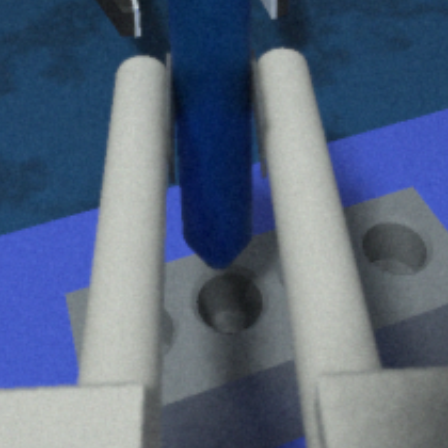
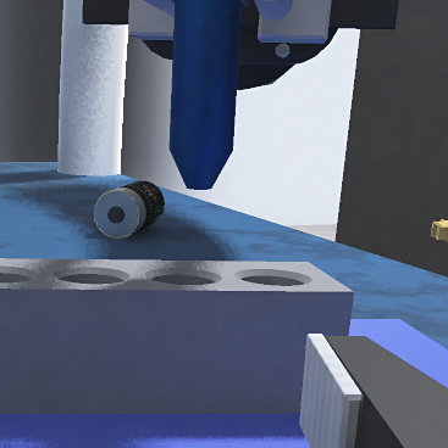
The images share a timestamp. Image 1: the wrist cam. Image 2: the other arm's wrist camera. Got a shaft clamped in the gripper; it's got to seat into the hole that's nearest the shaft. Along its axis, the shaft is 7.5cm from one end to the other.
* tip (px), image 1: x=218, y=258
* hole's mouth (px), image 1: x=229, y=297
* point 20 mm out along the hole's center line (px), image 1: x=226, y=239
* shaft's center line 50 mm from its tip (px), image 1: x=212, y=80
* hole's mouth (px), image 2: x=183, y=276
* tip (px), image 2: x=199, y=188
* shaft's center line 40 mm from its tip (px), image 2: x=207, y=14
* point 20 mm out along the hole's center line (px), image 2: x=188, y=194
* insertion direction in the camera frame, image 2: [-0.03, 0.95, 0.32]
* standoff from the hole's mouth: 21.0 mm
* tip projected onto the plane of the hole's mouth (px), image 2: x=193, y=271
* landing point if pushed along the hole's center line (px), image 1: x=222, y=320
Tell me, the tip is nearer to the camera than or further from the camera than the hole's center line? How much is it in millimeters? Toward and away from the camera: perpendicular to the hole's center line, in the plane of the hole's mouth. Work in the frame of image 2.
further, 5.7 mm
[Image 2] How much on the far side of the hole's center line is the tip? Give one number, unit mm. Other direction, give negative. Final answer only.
+5.7
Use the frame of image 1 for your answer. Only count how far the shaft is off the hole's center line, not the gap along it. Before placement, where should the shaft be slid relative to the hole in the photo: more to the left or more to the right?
It should be slid more to the right.
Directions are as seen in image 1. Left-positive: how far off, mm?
1.9 mm
